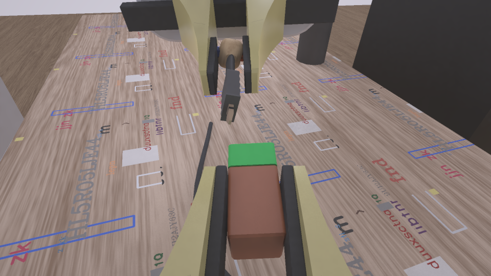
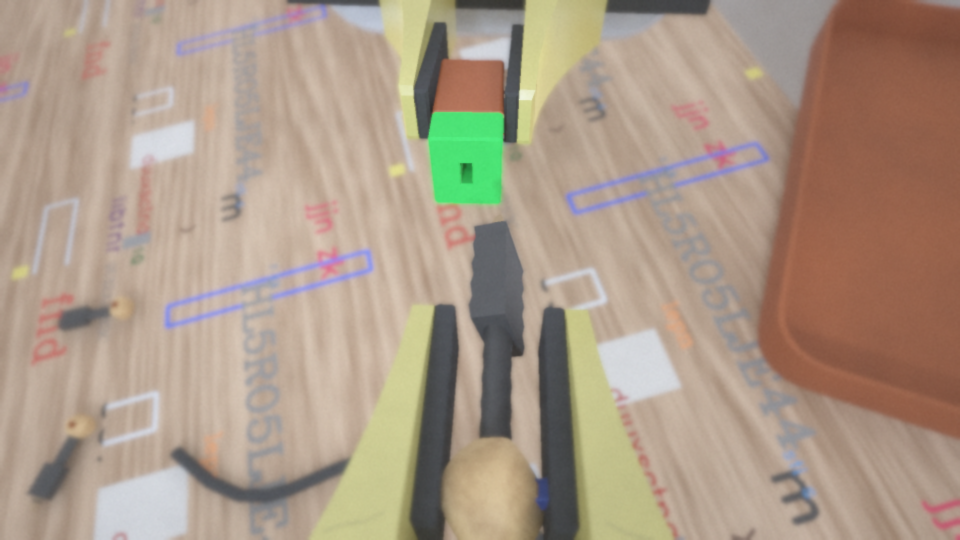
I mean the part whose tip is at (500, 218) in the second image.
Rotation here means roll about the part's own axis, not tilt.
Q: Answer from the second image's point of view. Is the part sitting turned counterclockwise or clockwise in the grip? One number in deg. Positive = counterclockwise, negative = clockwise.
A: 15
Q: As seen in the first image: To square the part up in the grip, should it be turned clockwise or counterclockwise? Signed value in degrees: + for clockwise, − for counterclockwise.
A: -15
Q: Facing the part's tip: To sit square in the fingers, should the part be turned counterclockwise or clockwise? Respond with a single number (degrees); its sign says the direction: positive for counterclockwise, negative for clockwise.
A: 15
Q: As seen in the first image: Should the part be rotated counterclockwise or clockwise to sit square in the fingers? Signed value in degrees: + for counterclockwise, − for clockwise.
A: 15
